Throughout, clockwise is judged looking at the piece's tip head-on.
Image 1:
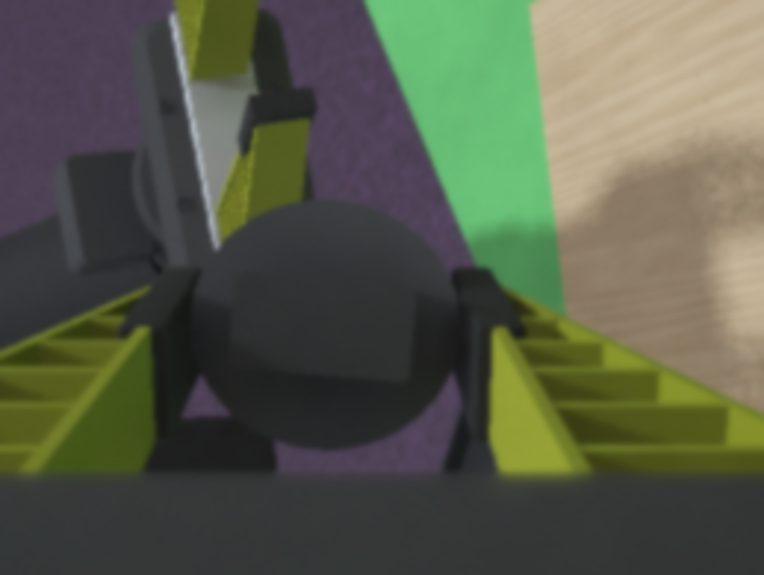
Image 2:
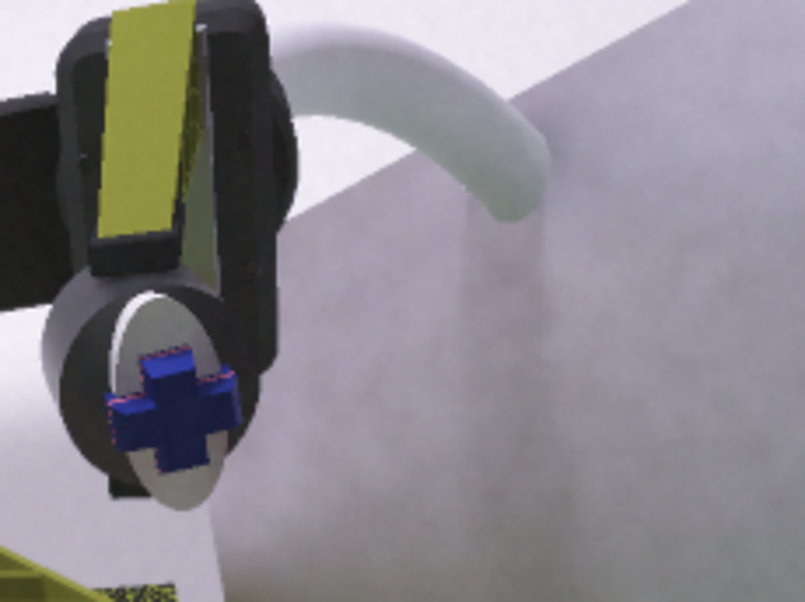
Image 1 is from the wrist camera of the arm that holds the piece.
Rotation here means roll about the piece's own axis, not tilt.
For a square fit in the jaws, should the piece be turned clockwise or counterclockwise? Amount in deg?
5° clockwise
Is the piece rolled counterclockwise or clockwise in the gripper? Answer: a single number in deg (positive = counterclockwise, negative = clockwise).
5
